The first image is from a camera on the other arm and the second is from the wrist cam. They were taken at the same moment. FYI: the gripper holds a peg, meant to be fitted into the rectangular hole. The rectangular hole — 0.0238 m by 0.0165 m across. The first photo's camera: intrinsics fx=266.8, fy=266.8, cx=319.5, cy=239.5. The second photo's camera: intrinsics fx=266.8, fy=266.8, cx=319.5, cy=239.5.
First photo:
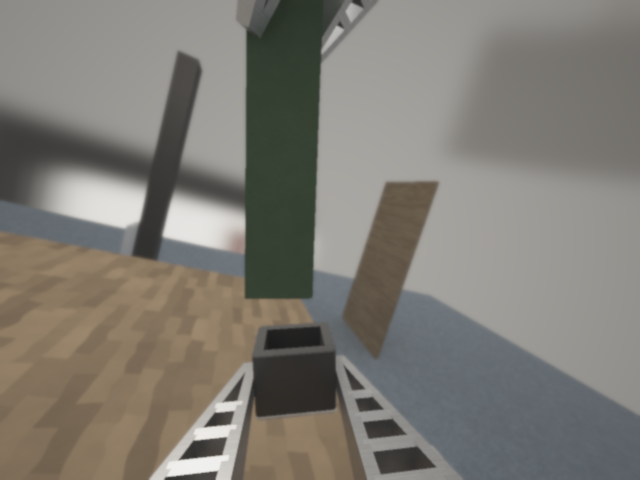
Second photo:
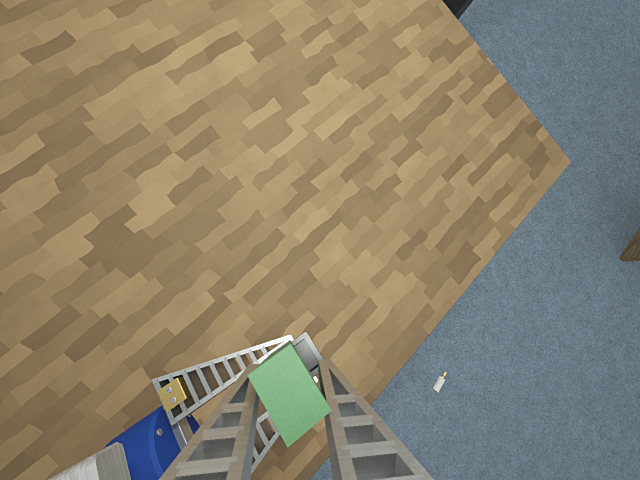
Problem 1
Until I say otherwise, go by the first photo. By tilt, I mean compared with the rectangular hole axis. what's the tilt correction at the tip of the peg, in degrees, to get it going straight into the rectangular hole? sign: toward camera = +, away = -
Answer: -2.2°
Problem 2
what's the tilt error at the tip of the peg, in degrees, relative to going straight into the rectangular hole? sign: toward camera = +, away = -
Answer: +2.2°
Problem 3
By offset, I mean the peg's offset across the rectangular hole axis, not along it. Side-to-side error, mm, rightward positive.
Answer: -5.1 mm
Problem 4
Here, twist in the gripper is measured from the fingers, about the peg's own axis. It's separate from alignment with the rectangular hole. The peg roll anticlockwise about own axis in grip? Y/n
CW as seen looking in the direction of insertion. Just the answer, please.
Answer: yes
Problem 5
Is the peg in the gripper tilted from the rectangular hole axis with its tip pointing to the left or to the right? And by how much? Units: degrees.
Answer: left, 3.3°
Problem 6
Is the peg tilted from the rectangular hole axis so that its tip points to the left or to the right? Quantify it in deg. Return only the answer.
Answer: left, 3.3°
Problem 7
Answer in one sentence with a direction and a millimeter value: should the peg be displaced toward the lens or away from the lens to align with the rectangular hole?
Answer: It should be displaced 8.6 mm away from the lens.
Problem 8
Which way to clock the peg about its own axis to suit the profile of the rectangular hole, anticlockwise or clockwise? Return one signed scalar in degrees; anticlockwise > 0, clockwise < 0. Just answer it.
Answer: -0.7
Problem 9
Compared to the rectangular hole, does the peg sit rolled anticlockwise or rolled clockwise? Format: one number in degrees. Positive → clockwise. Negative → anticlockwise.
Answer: -0.7
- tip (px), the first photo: (279, 291)
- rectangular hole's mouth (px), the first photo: (294, 337)
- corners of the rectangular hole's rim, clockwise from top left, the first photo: (267, 329), (320, 326), (324, 345), (263, 350)
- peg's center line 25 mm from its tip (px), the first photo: (281, 224)
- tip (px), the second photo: (289, 360)
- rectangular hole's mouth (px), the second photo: (304, 357)
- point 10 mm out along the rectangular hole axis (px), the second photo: (303, 358)
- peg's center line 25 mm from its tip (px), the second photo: (289, 363)
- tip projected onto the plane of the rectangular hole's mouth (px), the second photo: (291, 358)
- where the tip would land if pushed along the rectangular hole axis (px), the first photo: (281, 349)
